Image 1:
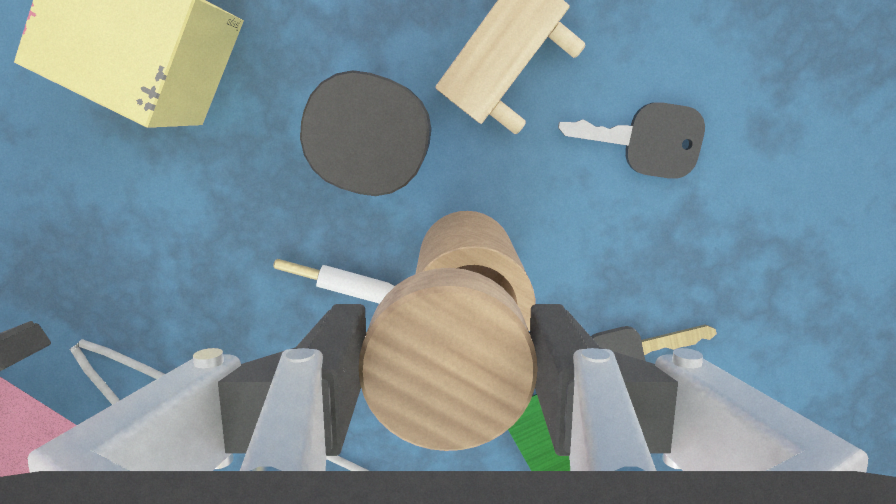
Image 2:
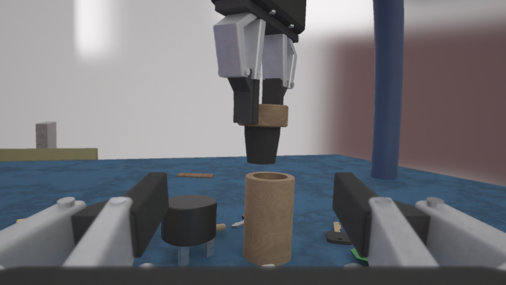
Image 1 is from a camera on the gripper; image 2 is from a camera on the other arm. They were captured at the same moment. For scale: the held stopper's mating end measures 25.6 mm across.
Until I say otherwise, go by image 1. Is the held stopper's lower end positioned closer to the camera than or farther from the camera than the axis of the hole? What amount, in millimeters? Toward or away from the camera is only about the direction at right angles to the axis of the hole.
5.0 mm closer
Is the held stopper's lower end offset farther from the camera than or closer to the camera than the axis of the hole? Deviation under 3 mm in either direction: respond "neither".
Closer
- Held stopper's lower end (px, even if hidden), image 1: [448, 305]
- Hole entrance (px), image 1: [472, 307]
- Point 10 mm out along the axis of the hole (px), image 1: [474, 320]
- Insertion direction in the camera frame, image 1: [0.00, -0.24, 0.97]
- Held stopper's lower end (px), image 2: [261, 162]
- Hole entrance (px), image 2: [270, 176]
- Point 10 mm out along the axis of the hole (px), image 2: [270, 162]
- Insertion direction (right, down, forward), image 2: [-0.04, 1.00, 0.09]
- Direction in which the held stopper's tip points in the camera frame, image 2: [-0.04, 1.00, 0.09]
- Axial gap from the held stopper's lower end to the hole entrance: 10.7 mm
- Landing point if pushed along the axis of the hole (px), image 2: [260, 176]
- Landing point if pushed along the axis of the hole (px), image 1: [448, 292]
